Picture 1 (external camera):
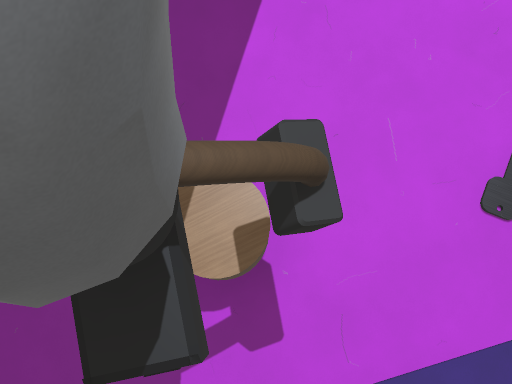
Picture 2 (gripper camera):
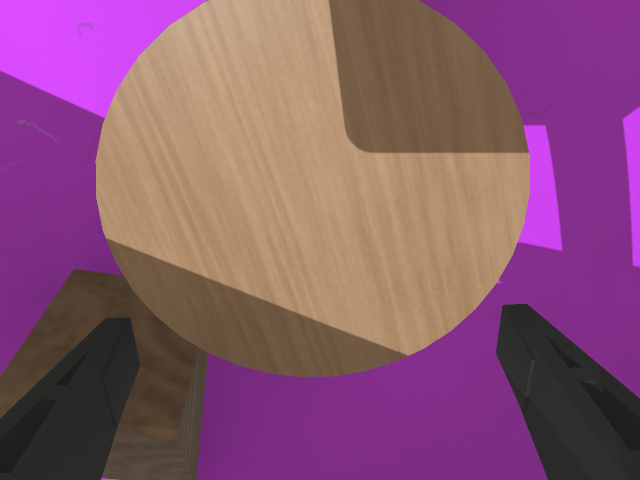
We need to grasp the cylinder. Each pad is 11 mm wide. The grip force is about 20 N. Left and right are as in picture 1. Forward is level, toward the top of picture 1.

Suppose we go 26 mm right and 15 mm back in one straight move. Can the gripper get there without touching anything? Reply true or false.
false
